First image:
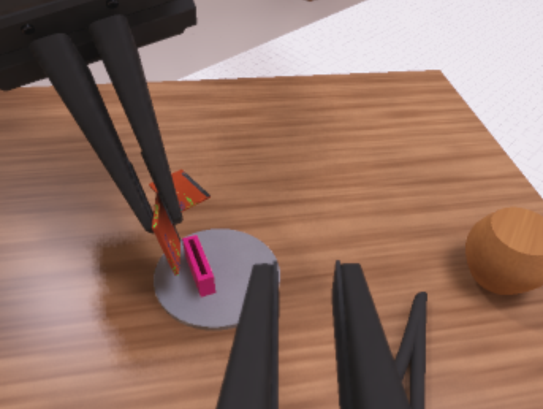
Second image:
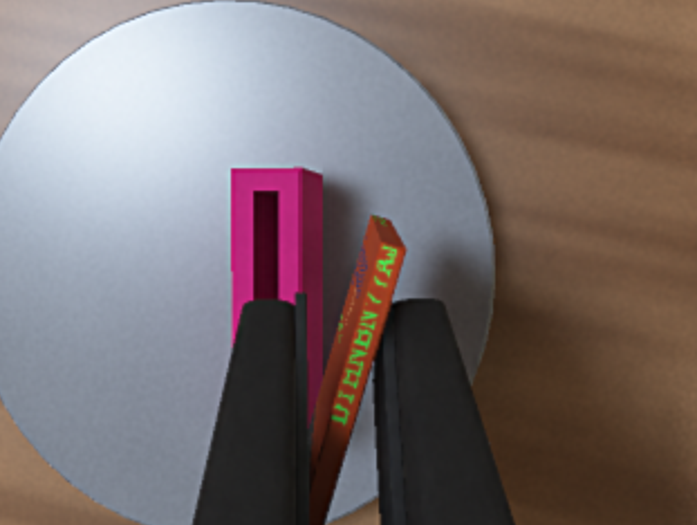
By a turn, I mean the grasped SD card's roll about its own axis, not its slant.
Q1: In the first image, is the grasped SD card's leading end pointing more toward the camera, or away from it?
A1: Away

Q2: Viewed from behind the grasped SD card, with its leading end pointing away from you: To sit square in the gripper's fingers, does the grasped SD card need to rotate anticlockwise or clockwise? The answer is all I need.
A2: Anticlockwise

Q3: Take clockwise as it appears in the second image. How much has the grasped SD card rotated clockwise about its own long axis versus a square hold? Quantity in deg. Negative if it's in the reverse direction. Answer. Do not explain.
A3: +16
